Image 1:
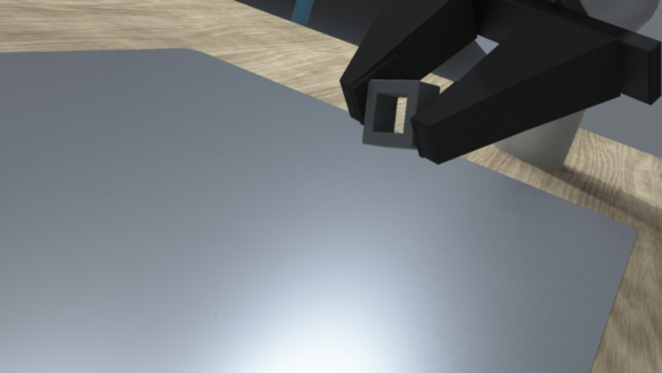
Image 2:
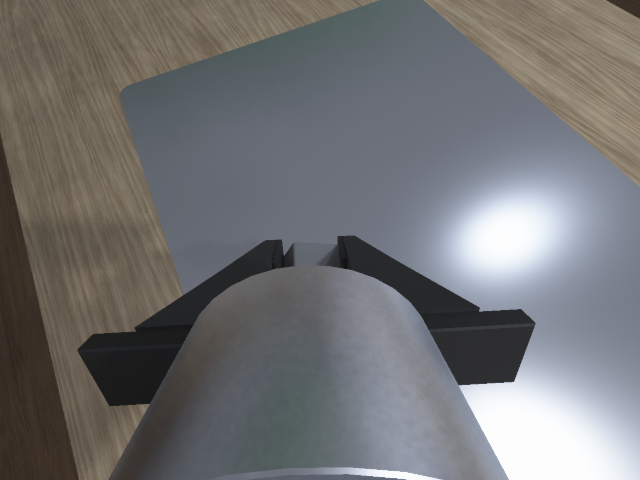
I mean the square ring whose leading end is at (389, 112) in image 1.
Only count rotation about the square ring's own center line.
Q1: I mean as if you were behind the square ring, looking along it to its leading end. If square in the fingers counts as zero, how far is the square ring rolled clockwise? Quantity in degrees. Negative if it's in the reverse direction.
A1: 19.1
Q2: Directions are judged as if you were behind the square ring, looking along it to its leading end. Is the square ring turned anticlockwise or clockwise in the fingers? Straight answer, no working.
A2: Clockwise
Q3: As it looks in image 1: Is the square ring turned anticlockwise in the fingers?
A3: Yes
